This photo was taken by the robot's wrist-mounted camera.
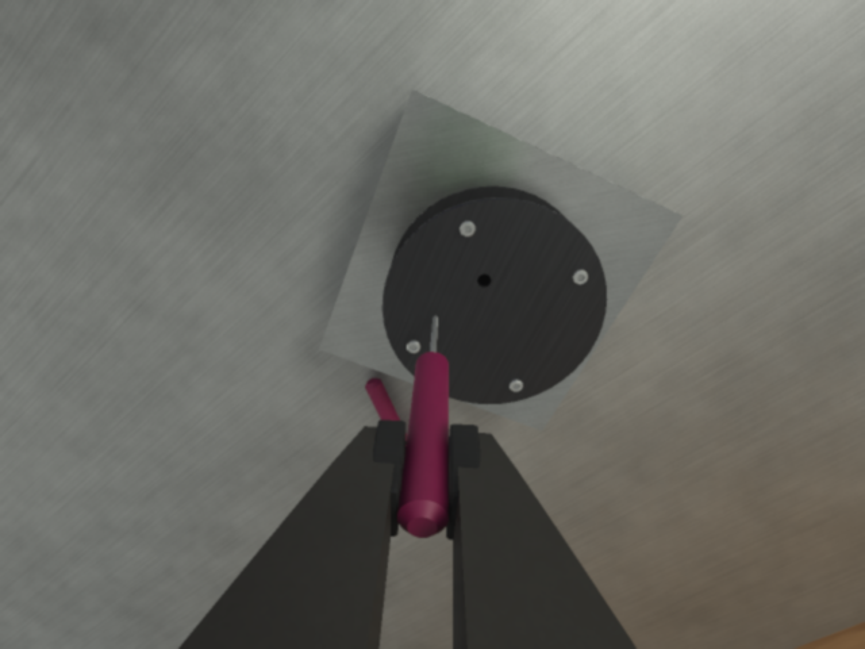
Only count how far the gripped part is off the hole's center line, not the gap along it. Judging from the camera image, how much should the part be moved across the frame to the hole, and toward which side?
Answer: 17.4 mm toward the right
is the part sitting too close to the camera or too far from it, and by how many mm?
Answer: too far from the camera, 11.1 mm
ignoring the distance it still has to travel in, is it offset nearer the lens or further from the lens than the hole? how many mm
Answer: further from the lens, 11.1 mm
